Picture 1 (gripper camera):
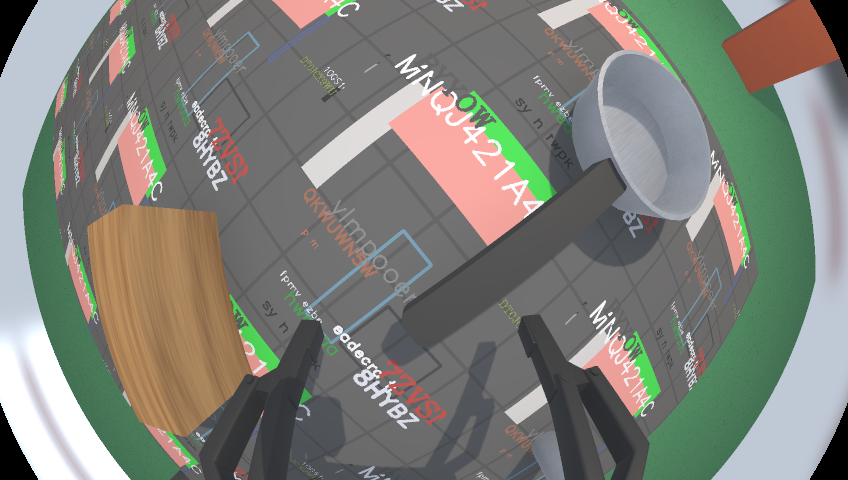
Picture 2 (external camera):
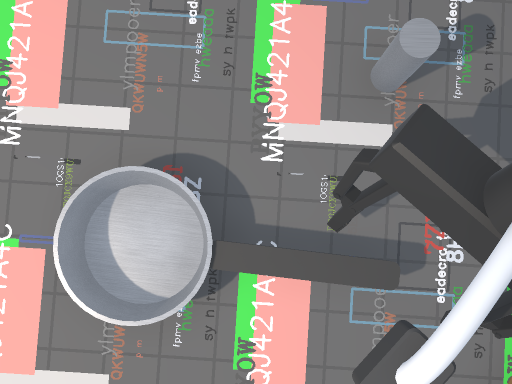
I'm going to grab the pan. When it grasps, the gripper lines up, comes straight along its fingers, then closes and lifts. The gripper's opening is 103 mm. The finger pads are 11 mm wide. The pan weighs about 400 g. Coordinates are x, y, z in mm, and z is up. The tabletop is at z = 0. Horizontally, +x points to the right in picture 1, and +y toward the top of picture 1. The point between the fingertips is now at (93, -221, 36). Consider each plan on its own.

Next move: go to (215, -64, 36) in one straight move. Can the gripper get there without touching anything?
No.

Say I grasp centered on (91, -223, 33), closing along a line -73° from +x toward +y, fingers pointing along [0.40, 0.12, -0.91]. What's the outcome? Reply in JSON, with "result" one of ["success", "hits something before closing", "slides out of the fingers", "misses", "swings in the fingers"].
{"result": "swings in the fingers"}

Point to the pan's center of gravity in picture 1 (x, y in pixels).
(632, 147)
